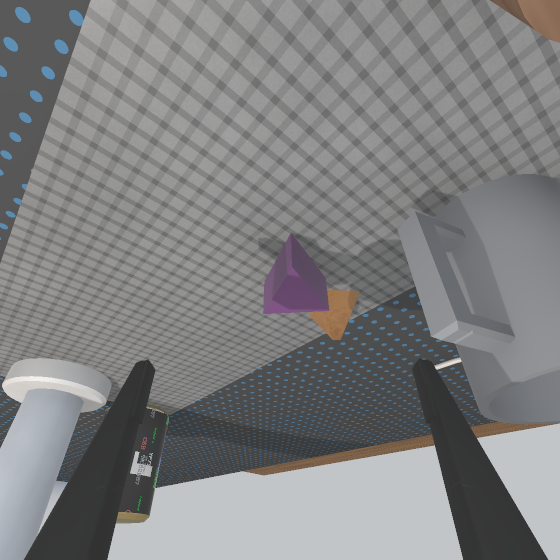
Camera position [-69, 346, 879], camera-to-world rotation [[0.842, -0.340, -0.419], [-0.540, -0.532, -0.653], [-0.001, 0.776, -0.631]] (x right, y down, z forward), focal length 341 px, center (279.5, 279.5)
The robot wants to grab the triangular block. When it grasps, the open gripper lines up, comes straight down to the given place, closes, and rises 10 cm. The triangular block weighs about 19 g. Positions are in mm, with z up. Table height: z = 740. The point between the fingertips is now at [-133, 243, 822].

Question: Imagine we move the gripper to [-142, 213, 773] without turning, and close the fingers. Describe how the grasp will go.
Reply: A finger catches its edge, and pushes it aside.

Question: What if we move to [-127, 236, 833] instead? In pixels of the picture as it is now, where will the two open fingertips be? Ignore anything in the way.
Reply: [172, 396] and [445, 395]

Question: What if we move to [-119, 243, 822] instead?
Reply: [179, 355] and [454, 353]

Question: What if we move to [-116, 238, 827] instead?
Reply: [192, 371] and [469, 370]

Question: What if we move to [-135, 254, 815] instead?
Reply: [130, 338] and [397, 337]
